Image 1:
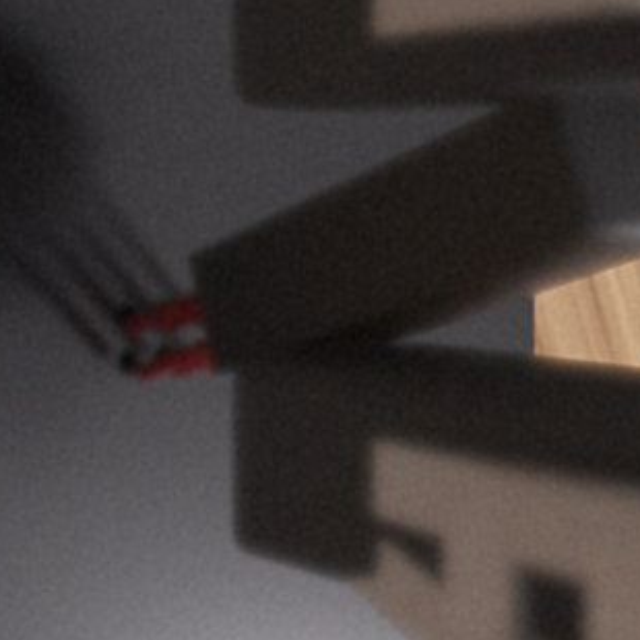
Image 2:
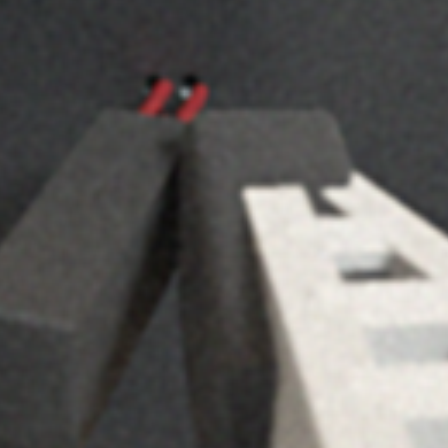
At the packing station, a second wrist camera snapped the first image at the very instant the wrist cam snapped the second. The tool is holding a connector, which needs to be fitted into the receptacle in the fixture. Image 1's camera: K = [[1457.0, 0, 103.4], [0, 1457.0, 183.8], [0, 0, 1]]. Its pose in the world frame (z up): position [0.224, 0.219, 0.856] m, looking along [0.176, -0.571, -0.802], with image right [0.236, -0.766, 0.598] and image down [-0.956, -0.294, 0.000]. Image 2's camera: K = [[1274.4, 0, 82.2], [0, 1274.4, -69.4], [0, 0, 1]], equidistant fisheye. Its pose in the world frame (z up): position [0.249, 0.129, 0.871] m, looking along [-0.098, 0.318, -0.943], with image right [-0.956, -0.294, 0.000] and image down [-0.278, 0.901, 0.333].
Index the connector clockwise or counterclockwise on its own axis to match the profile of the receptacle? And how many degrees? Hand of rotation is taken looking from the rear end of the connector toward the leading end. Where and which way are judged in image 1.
1.1° counterclockwise
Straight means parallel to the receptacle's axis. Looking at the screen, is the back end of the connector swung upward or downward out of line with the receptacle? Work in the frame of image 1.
upward
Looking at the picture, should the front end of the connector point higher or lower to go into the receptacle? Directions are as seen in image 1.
higher
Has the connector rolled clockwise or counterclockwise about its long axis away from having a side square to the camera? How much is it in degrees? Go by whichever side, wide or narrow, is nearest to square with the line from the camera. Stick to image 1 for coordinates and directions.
12.9° clockwise
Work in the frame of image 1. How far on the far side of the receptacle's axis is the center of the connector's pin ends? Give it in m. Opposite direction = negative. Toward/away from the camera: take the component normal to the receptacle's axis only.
0.000
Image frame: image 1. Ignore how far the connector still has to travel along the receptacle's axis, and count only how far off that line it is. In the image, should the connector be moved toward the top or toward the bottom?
Top
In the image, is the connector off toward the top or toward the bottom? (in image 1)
Bottom
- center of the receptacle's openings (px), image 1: (164, 334)
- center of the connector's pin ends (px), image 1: (172, 347)
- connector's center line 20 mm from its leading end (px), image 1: (442, 238)
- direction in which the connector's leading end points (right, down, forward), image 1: [-0.57, 0.33, 0.75]
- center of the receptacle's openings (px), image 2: (171, 117)
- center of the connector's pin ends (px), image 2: (181, 122)
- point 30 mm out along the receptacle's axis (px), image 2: (207, 398)
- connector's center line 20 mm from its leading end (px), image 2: (86, 276)
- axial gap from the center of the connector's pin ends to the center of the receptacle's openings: 0.001 m
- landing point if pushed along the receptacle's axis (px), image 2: (180, 117)
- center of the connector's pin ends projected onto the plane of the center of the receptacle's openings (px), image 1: (164, 345)
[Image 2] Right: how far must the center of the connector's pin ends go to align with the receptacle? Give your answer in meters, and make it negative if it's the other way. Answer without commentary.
-0.001
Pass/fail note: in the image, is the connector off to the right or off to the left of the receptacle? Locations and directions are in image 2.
Off to the right
